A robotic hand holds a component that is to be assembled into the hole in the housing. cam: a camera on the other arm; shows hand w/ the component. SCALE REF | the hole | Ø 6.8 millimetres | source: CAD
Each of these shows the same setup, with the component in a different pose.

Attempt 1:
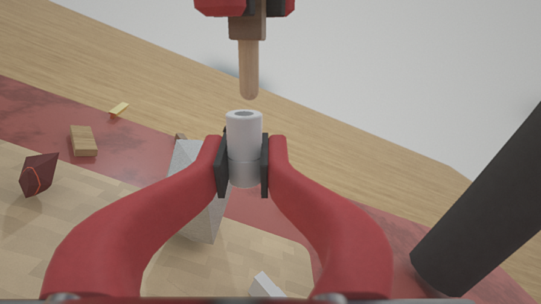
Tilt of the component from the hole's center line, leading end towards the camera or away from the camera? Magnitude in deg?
0°
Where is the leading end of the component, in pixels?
(249, 100)
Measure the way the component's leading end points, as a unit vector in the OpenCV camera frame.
[-0.01, 0.92, 0.40]

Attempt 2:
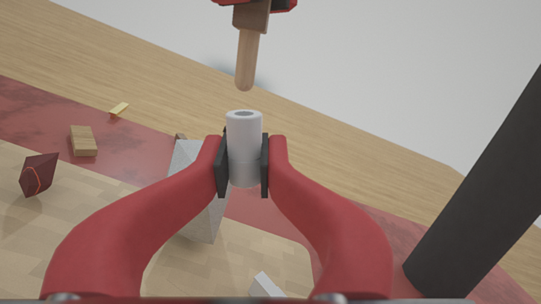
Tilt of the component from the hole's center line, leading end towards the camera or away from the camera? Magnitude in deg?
1° towards
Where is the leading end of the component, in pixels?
(243, 91)
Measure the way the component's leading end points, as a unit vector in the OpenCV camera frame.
[-0.16, 0.92, 0.36]

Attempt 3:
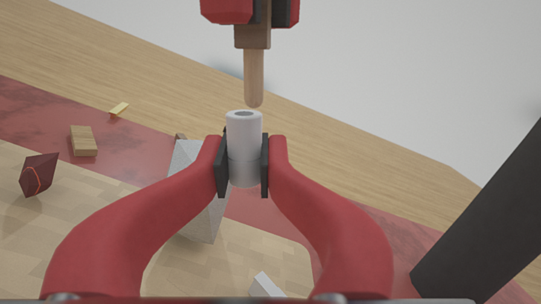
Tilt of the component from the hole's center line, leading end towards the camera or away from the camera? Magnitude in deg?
1° towards
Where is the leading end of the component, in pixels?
(253, 108)
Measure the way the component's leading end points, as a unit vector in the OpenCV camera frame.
[-0.02, 0.92, 0.38]

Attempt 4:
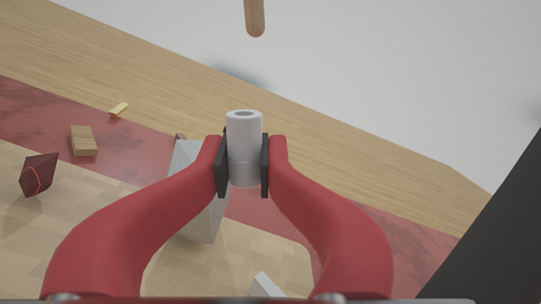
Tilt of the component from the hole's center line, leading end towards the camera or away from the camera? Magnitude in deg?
1° away
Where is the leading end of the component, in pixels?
(256, 37)
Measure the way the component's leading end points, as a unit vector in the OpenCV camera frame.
[0.05, 0.91, 0.41]

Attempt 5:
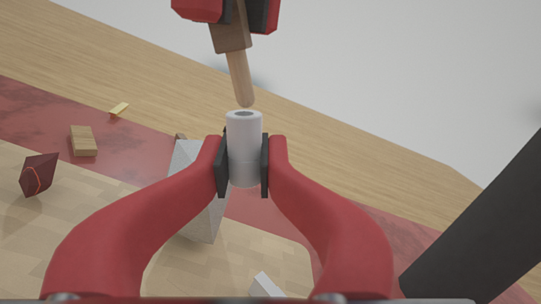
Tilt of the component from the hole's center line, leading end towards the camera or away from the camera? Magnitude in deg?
1° away
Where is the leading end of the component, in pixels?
(247, 107)
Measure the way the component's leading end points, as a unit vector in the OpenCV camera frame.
[0.17, 0.89, 0.42]

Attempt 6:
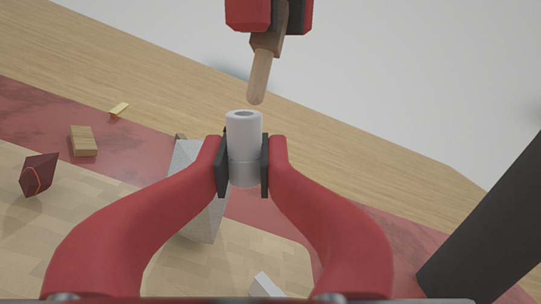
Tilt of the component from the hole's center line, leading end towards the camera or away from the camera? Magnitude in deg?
17° towards
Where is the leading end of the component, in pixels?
(253, 105)
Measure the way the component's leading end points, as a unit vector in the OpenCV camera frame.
[-0.22, 0.97, 0.08]

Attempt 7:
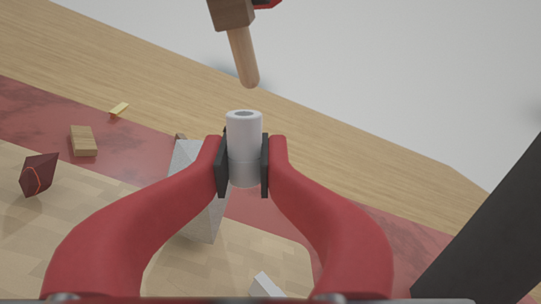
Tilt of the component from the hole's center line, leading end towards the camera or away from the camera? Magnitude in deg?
12° away
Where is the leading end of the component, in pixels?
(252, 87)
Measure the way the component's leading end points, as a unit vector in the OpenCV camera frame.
[0.19, 0.79, 0.59]

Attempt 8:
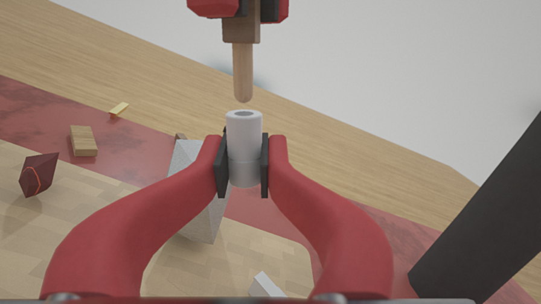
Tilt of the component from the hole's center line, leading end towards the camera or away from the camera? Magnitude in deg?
0°
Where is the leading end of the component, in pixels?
(243, 102)
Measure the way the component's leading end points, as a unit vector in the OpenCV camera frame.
[-0.02, 0.92, 0.39]
